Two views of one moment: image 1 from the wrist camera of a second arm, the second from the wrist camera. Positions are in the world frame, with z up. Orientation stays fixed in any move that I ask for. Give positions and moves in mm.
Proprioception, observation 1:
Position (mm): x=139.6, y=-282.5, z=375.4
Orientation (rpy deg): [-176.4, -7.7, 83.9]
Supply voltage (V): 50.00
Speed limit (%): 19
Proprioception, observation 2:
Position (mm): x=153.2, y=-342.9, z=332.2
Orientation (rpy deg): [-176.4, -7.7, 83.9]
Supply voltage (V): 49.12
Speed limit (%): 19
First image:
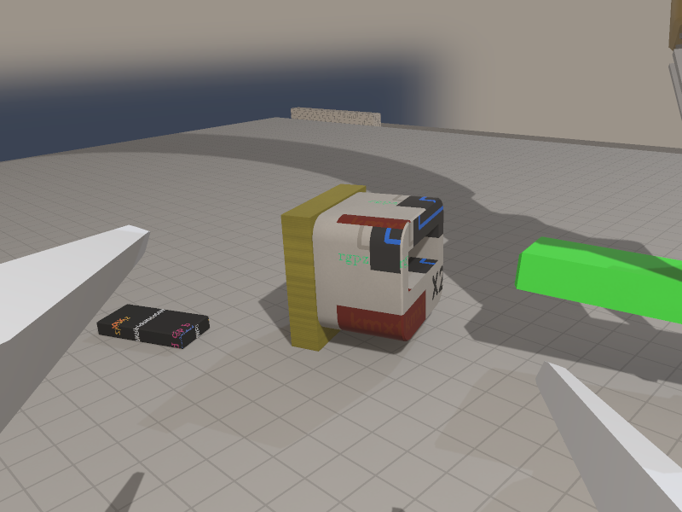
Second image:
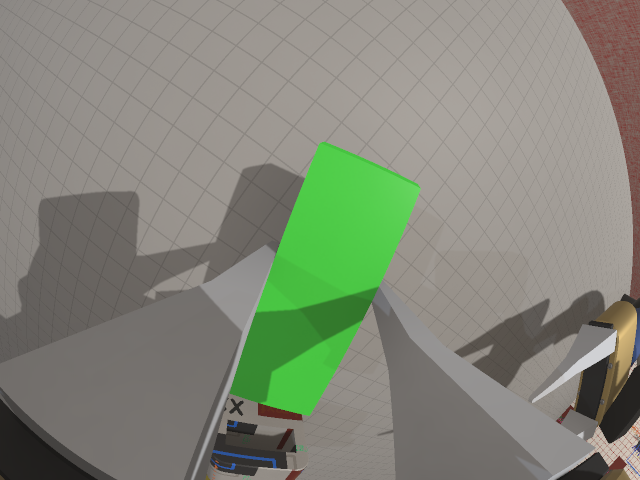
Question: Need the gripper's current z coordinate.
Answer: 332.2 mm
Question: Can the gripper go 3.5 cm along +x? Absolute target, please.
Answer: x=188.2, y=-342.9, z=332.2
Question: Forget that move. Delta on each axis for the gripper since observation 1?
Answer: x=13.6, y=-60.4, z=-43.2
